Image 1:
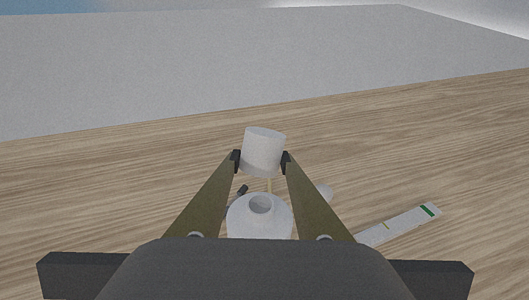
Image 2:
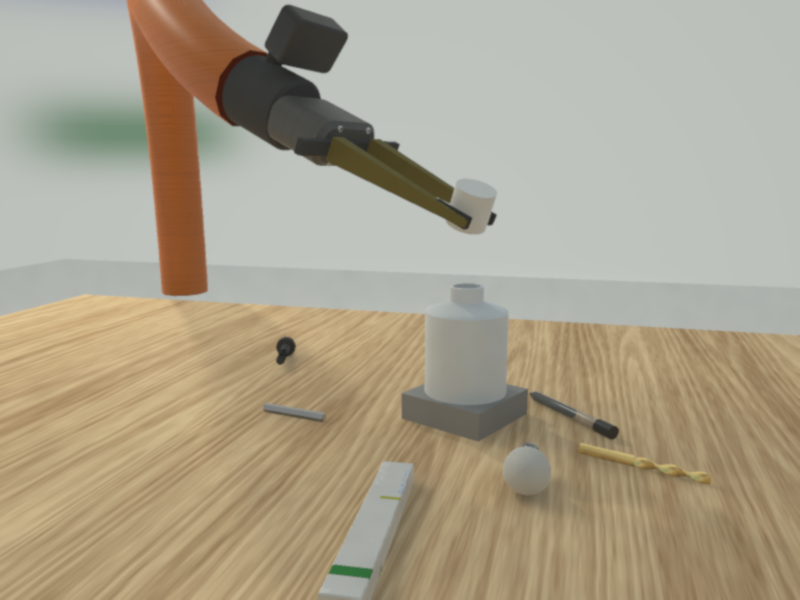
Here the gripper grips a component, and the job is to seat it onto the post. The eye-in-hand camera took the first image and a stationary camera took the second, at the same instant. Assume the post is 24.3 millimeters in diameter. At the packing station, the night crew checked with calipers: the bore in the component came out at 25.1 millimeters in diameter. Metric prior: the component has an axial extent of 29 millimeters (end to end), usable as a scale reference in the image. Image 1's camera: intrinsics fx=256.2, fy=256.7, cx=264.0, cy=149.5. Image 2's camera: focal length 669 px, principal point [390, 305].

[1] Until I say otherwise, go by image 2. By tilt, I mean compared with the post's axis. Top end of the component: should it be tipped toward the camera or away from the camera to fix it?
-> away
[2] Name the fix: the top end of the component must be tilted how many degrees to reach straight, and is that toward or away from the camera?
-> 21 degrees away from the camera
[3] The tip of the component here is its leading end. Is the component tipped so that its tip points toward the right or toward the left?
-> Its tip points toward the left.
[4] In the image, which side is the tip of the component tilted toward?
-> Left
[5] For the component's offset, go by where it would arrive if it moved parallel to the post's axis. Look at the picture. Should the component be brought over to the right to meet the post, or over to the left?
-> right
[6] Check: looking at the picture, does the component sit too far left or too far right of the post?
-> Too far left
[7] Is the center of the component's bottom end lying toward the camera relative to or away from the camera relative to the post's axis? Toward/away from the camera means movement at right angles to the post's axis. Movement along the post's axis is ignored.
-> away
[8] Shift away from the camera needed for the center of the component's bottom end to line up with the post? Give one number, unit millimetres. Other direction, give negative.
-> -4.3
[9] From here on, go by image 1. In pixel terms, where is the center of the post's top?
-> [260, 204]
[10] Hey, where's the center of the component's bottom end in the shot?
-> [258, 169]
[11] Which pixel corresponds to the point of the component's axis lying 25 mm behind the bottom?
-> [265, 137]
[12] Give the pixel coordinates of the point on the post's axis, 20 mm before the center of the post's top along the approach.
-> [261, 188]
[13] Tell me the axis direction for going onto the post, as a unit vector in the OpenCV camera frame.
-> [-0.04, 0.77, 0.63]
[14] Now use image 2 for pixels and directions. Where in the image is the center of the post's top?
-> [466, 285]
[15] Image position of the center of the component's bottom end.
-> [465, 224]
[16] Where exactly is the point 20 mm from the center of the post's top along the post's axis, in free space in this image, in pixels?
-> [467, 258]
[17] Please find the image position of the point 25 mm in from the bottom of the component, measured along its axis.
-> [475, 192]
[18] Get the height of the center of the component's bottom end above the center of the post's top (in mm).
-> 43.6 mm
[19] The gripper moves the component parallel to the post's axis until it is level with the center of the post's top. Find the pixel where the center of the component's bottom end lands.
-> [464, 284]
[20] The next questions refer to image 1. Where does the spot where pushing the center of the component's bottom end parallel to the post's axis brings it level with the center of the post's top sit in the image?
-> [256, 207]
